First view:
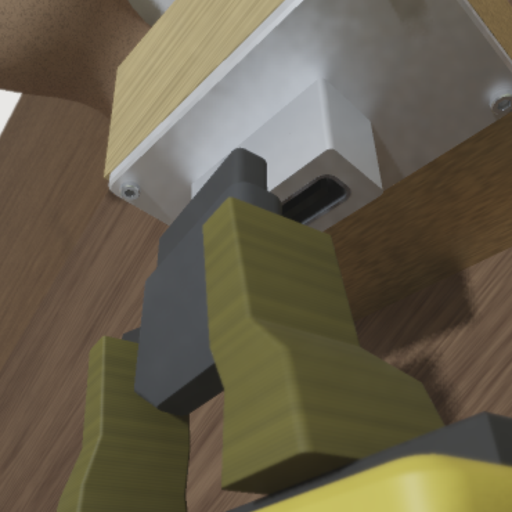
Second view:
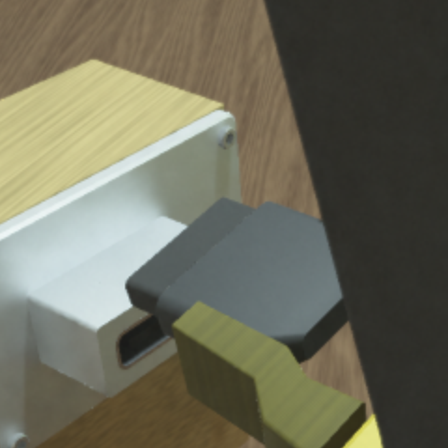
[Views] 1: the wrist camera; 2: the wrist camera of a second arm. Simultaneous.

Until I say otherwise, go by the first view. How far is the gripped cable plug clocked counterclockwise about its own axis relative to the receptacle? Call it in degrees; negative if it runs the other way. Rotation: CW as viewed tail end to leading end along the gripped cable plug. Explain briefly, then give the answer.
Across its leading end, its midline runs from (192, 197) to (224, 211)
Matched to the receptacle, that would run from (194, 195) to (222, 213)
So it's rolled about 10° counterclockwise
So: 10
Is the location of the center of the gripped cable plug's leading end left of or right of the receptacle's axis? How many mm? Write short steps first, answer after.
Leading end at (208, 204), receptacle at (280, 223)
Gap along the axis ≈ 6.6 mm
Pushed straight in, it lands at (208, 182)
Its miss has a component of 70.0 px left
Scale that way ≈ 4.31 px/mm
Offset = 70.0 / 4.31 = 16.2 mm
So: 16.2 mm left
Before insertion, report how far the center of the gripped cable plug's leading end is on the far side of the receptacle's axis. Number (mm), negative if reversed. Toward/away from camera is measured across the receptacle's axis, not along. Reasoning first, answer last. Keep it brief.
The first view: leading end at (208, 204), receptacle at (280, 223)
The second view: leading end at (179, 250), receptacle at (172, 318)
Let g be the gap along the axis, d the offset away from the first view's camera, and s the offset to the right in the first view
s ≈ -16.2 mm
In the first view it looks -5.4 mm out along the axis: 0.76 g + 0.65 d + 0.05 s = -5.4
In the second view it looks -14.5 mm across the axis (down is positive): 1.0 d - 0.02 s = -14.5
Solving: g = 6.6 mm, d = -14.8 mm
So: -14.8
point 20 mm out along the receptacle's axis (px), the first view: (285, 291)
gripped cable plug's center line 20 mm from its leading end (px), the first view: (205, 278)
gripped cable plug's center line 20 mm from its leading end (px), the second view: (247, 277)
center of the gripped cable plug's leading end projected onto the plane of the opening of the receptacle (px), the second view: (157, 241)
